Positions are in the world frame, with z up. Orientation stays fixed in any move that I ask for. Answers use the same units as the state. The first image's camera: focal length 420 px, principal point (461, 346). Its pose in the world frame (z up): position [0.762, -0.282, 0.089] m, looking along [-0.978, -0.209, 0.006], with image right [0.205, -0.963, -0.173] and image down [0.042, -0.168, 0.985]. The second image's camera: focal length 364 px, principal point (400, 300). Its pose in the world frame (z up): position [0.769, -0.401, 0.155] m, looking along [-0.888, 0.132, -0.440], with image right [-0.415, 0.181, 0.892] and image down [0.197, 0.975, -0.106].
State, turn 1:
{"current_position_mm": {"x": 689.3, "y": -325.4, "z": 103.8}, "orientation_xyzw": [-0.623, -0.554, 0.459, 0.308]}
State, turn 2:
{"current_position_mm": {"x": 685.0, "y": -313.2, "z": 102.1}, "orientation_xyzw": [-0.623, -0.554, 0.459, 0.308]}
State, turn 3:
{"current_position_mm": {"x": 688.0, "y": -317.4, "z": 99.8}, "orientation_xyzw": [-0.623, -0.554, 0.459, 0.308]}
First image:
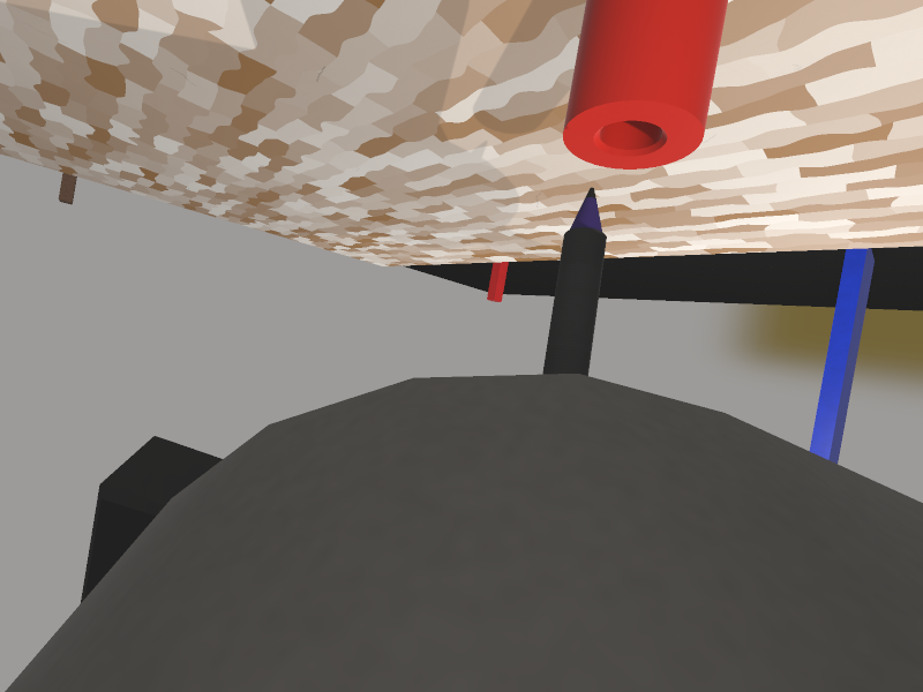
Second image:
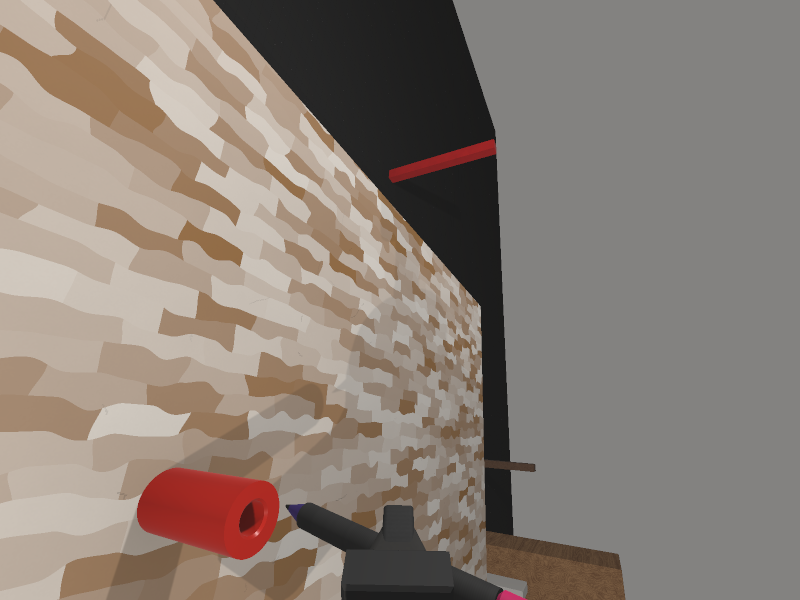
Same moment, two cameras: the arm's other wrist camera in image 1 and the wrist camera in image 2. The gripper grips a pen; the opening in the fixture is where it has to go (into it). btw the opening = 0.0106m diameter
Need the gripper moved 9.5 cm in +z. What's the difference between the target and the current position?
{"x": 0.0, "y": 0.0, "z": 95.0}
